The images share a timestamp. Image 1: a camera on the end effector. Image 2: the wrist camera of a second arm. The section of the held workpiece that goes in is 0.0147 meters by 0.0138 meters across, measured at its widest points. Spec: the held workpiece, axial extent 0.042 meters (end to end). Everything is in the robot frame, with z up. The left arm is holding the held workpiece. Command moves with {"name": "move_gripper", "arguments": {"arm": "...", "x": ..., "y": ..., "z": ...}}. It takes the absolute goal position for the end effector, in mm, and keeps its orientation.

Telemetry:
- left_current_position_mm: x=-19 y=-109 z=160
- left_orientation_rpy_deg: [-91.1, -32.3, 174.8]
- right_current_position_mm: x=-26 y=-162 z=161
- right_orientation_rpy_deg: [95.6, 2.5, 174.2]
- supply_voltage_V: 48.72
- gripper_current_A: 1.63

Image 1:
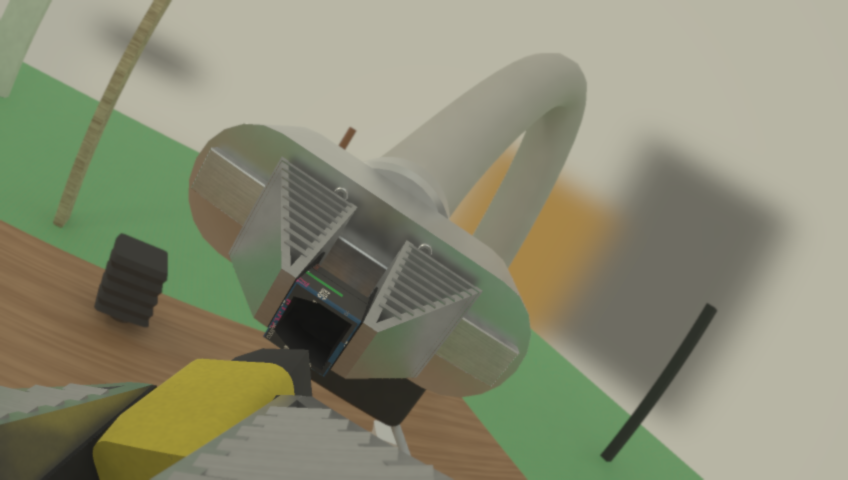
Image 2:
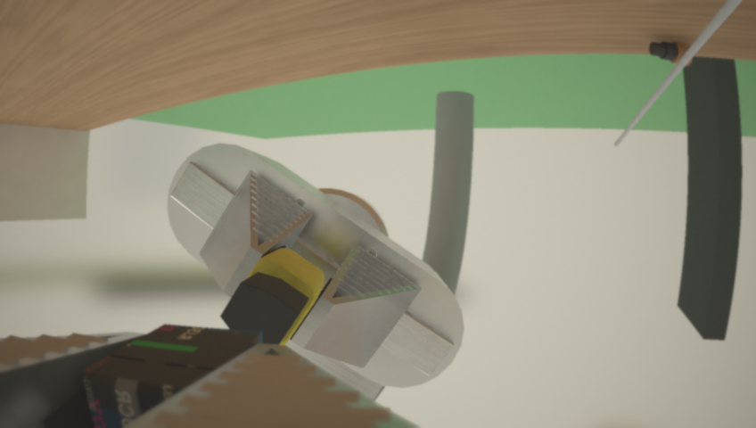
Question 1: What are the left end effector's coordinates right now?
x=-19 y=-109 z=160
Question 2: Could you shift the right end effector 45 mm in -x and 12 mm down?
{"name": "move_gripper", "arguments": {"arm": "right", "x": -71, "y": -162, "z": 149}}
